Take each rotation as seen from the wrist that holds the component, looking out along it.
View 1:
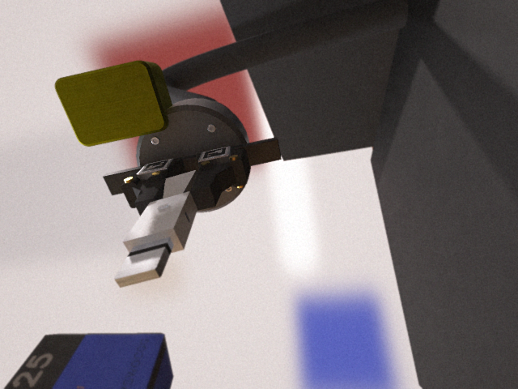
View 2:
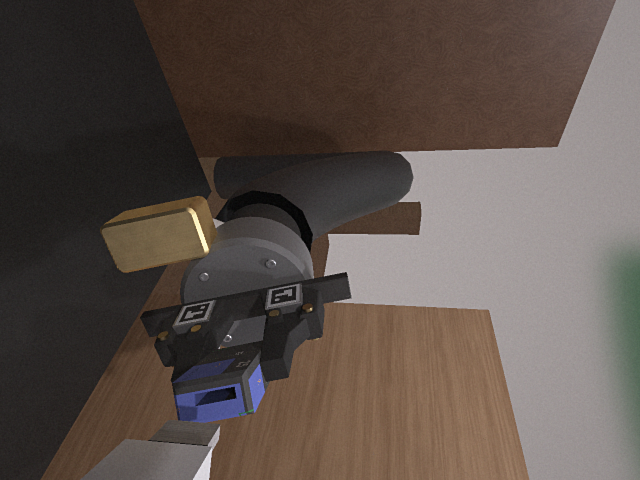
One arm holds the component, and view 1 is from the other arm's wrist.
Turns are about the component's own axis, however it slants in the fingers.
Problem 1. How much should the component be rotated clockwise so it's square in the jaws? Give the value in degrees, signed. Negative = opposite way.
-5
